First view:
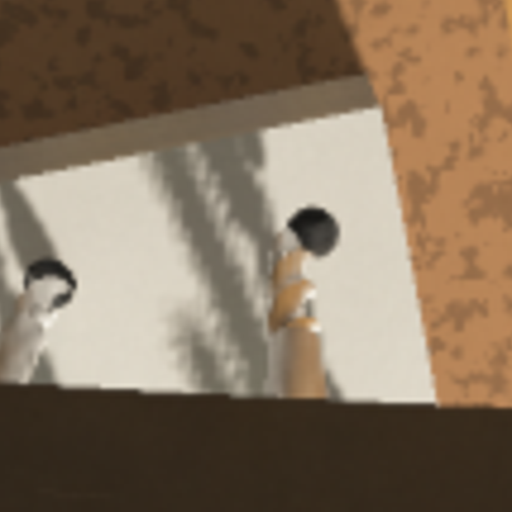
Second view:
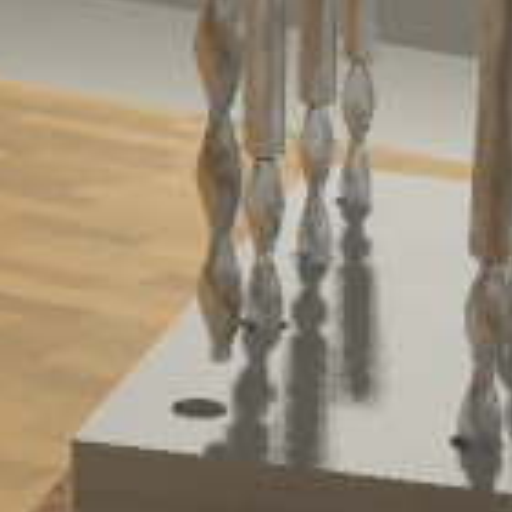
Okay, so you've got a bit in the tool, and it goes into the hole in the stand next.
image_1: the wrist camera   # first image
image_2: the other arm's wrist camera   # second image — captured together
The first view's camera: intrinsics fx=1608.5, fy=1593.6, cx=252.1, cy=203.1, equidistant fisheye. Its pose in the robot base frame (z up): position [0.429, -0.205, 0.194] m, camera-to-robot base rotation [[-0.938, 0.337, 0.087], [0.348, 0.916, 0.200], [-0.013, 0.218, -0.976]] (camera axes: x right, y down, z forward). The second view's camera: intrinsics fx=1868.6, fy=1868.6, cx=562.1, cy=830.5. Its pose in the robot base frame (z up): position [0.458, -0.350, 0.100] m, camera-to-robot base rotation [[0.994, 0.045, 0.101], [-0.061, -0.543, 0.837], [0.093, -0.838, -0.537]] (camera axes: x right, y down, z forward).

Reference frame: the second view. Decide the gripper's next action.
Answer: Shift the bit 2.1 mm to the left and 0.9 mm further from the camera. Then guide it straight in.
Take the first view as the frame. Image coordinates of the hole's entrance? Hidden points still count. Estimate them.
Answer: [312, 233]
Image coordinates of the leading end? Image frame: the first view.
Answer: [290, 248]
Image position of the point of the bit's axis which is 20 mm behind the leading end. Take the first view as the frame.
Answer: [293, 302]
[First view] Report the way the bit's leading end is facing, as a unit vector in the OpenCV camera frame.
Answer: [0.01, -0.22, 0.98]
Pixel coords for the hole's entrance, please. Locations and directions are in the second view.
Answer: [199, 408]
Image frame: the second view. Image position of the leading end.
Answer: [221, 356]
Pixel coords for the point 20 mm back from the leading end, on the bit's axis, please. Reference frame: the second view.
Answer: [219, 147]
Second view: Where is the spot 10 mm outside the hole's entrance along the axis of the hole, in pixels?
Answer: [198, 310]
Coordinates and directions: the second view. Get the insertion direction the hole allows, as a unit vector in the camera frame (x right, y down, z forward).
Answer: [-0.09, 0.84, 0.54]
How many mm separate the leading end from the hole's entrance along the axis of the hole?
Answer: 5.8 mm
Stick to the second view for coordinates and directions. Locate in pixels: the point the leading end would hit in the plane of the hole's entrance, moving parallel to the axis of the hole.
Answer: [221, 412]
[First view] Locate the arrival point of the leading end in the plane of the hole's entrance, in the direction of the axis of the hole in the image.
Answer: [290, 234]
